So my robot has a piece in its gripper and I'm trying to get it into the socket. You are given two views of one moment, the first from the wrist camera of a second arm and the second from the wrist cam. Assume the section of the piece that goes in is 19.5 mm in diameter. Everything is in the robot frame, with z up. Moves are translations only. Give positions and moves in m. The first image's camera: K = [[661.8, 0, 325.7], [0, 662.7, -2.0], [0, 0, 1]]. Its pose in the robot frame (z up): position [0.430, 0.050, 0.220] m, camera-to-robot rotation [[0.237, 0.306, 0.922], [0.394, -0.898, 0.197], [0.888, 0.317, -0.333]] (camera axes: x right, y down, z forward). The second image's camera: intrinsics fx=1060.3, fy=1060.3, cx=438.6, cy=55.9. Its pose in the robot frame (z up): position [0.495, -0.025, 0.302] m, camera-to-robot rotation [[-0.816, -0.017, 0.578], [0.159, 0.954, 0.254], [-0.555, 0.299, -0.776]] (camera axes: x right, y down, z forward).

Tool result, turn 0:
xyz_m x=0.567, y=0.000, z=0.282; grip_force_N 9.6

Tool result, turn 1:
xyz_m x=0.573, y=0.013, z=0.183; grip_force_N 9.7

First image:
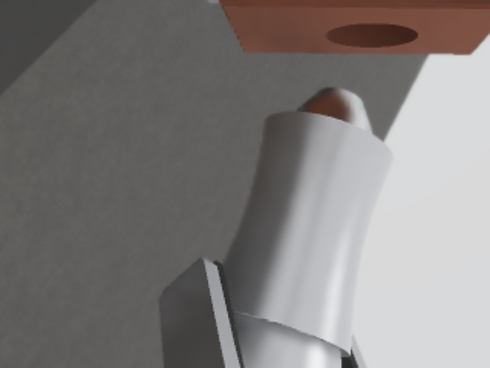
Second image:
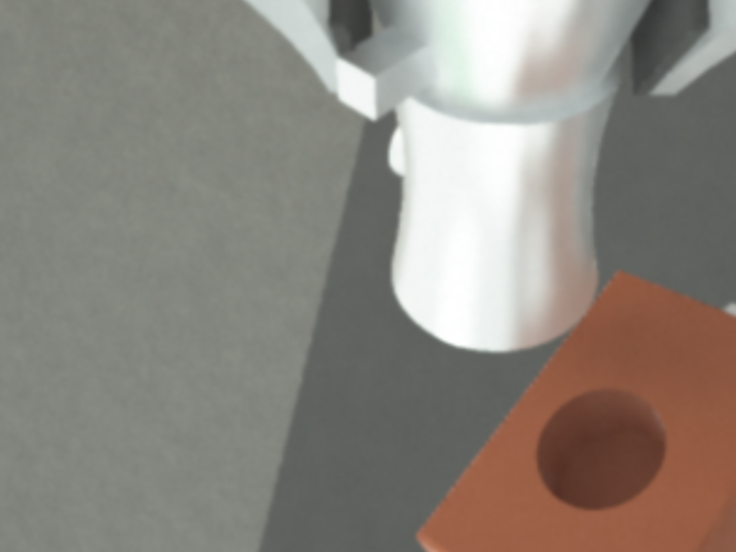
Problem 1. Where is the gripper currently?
x=0.573, y=0.013, z=0.183
